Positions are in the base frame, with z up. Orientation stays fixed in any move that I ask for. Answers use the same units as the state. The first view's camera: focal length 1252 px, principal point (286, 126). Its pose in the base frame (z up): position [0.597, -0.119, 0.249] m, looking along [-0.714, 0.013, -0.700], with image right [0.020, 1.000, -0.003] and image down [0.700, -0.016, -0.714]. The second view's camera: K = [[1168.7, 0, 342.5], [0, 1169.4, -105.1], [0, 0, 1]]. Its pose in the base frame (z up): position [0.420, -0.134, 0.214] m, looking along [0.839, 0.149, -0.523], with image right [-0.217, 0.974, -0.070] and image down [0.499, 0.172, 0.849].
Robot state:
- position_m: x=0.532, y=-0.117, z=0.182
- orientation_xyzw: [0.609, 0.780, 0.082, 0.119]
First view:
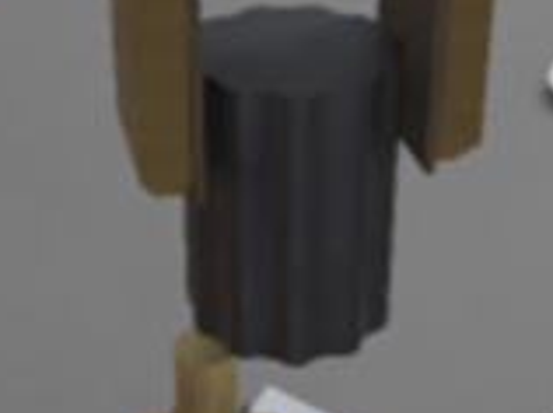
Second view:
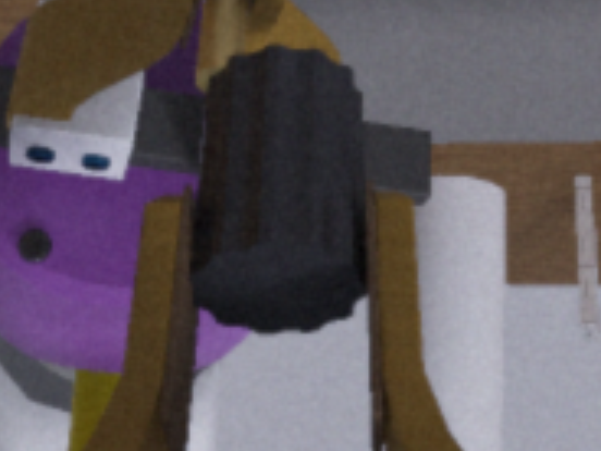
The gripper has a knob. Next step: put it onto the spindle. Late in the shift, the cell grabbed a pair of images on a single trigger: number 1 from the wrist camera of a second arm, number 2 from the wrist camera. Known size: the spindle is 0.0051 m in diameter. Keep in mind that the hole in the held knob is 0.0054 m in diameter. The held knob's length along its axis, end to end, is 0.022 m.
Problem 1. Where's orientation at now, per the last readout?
[0.609, 0.780, 0.082, 0.119]

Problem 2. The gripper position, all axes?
x=0.532, y=-0.117, z=0.182

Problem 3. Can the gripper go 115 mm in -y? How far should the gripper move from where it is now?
x=0.000, y=-0.115, z=0.000

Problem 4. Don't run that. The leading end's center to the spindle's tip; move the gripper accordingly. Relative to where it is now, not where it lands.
x=0.003, y=-0.007, z=-0.002
